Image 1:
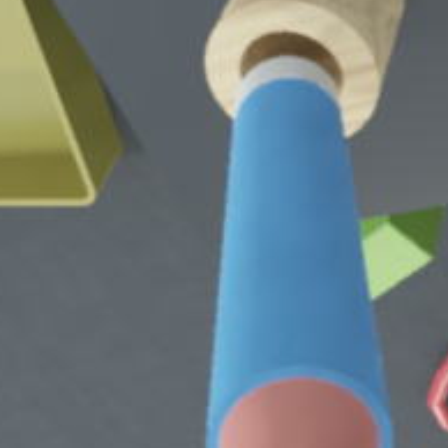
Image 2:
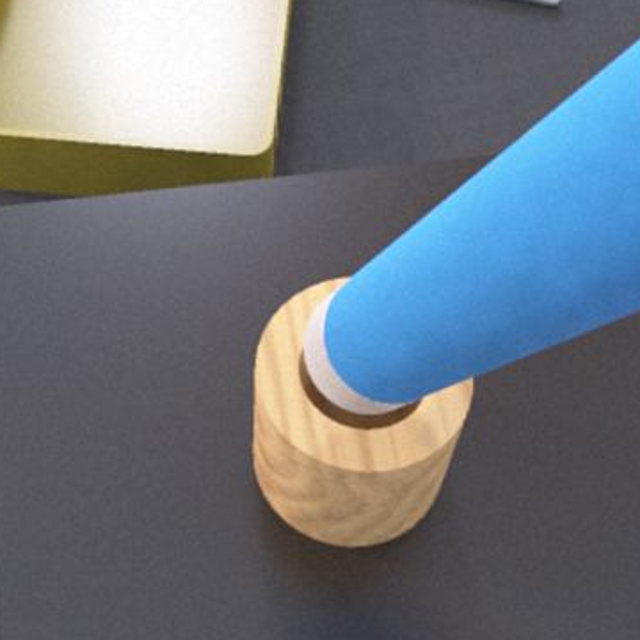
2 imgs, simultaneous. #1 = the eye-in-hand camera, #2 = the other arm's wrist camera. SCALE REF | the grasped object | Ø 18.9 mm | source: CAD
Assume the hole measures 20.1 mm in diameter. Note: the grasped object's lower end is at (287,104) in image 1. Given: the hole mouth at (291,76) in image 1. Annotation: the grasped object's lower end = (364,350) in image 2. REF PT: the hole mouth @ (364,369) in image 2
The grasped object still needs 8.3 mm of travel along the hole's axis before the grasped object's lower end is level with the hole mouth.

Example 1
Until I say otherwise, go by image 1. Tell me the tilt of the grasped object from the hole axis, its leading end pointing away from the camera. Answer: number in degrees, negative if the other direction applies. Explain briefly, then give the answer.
Leading end at (287,104)
50 mm back along its center line: (292,230)
If it were straight, that would be at (209,302)
The difference has a component of 79.5 px towards the camera
At about 4.79 px/mm, that's 79.5 / 4.79 = 16.6 mm
Its tail end leans asin(16.6 / 50) = 19° that way, so its leading end points away from the camera
Final answer: 19

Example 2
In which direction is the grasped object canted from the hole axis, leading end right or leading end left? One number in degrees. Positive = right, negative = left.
-8

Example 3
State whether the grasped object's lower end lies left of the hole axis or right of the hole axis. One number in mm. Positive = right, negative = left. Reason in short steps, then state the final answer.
Leading end at (287,104), hole at (291,76)
Gap along the axis ≈ 8.3 mm
Pushed straight in, it lands at (298,78)
Its miss has a component of 7.4 px right
Scale that way ≈ 5.36 px/mm
Offset = 7.4 / 5.36 = 1.4 mm
Final answer: 1.4

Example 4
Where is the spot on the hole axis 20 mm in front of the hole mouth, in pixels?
(264,141)

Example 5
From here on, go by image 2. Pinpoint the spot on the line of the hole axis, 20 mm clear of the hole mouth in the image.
(376,303)

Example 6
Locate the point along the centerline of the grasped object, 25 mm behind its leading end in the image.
(421,316)

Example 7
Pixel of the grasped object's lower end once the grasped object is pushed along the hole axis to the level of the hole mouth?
(359,376)
